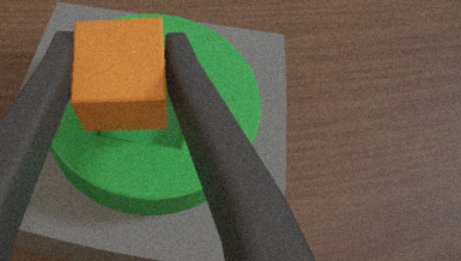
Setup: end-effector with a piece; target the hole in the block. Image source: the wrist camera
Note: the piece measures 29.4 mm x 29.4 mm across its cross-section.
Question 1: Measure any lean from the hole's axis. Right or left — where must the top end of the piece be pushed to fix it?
It must be pushed to the right.
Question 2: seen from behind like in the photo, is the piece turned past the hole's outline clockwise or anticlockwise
anticlockwise
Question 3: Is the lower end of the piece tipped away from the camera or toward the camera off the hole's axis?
away
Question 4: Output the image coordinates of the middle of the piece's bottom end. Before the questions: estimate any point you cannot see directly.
(125, 93)
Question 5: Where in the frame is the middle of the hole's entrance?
(145, 105)
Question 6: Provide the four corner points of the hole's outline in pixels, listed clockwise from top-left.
(114, 67), (190, 79), (179, 147), (96, 132)
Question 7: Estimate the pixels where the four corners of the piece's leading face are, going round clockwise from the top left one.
(89, 62), (161, 58), (164, 127), (87, 130)
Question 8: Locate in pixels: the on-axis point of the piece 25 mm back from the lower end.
(119, 63)
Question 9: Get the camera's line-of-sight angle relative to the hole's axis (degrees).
32.0°
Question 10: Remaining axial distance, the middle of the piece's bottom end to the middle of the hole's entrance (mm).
5.6 mm
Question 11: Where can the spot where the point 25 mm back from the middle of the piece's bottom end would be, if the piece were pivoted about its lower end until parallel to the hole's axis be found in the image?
(125, 52)
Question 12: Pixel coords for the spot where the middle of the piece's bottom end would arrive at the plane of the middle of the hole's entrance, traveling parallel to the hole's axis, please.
(125, 101)
